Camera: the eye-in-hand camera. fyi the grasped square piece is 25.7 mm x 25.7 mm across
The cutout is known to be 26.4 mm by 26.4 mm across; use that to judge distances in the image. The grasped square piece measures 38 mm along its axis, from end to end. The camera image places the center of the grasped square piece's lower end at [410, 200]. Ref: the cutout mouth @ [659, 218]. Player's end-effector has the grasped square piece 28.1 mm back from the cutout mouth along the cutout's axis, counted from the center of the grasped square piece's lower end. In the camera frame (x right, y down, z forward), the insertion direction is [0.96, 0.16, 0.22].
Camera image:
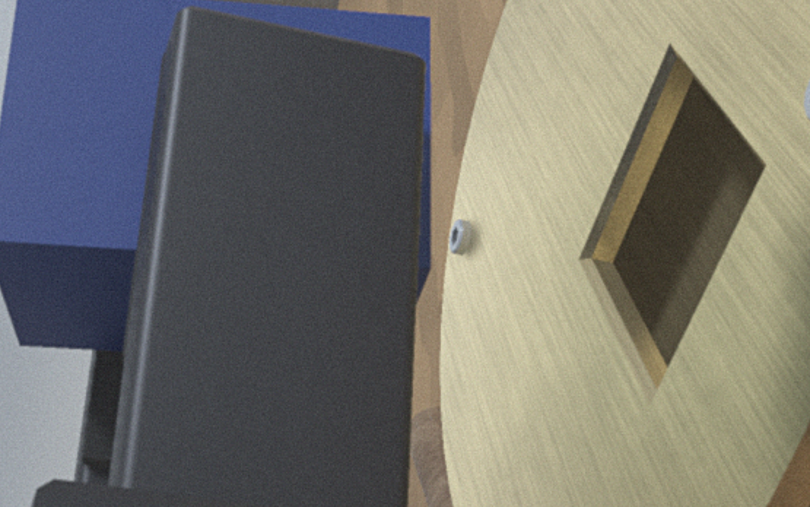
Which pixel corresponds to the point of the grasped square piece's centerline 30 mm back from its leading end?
[104, 180]
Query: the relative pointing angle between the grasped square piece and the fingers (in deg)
88°
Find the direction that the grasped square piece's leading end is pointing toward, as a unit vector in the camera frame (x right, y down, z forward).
[1.00, 0.06, 0.08]
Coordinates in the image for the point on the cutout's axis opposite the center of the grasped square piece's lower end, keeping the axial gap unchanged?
[407, 170]
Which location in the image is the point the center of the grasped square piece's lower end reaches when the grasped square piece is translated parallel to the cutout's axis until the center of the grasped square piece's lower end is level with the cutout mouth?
[667, 248]
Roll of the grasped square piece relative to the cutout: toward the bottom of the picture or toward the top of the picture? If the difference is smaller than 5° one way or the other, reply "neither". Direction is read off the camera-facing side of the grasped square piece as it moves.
Down
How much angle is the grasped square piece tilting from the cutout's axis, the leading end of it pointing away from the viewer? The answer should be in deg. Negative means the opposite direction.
-8
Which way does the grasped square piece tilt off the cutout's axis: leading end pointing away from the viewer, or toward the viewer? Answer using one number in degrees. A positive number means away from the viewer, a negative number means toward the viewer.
-8
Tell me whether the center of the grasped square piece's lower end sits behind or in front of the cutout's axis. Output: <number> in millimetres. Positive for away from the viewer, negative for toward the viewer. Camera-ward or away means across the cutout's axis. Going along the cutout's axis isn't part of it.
-3.1
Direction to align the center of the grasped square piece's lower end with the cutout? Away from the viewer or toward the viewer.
Away
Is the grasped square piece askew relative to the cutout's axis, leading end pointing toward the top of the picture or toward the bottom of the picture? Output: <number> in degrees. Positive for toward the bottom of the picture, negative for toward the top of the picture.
-7
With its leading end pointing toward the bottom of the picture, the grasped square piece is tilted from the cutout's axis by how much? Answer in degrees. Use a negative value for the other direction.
-7
